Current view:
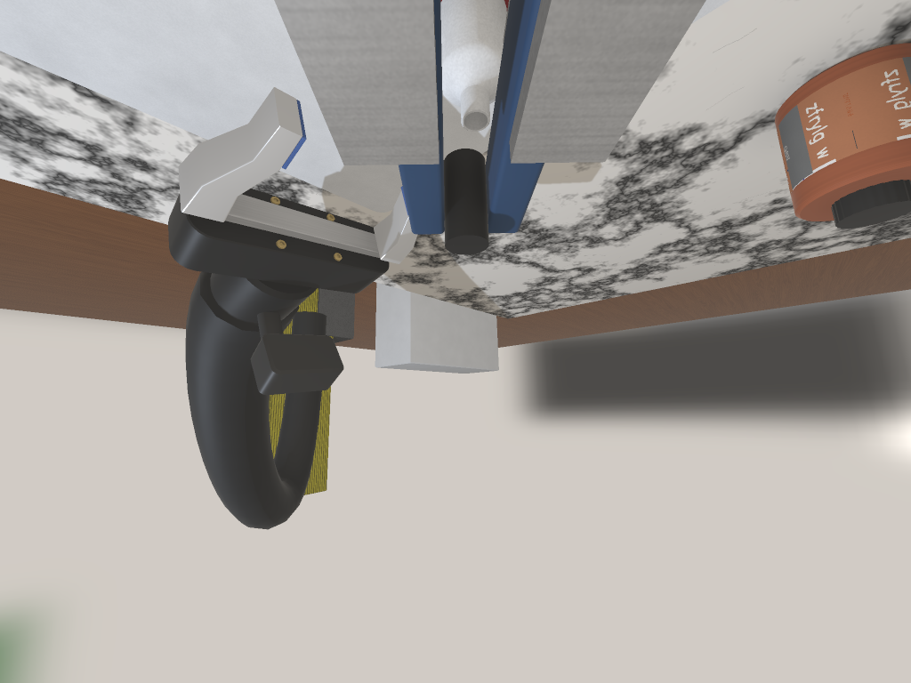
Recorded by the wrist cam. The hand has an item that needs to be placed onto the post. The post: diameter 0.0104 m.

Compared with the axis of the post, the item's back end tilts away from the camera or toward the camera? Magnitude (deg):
Toward, 1°
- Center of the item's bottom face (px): (464, 162)
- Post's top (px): (475, 121)
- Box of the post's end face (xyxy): [461, 109, 490, 132]
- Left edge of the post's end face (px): (461, 122)
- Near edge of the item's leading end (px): (463, 147)
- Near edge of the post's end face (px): (475, 109)
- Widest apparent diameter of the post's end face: 29 px
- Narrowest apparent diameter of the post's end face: 22 px
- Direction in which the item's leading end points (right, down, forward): [-0.02, -0.98, 0.21]
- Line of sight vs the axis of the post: 49°
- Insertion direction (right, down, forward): [-0.02, -0.98, 0.19]
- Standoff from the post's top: 16 mm
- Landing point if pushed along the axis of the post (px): (463, 123)
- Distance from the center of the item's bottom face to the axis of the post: 5 mm
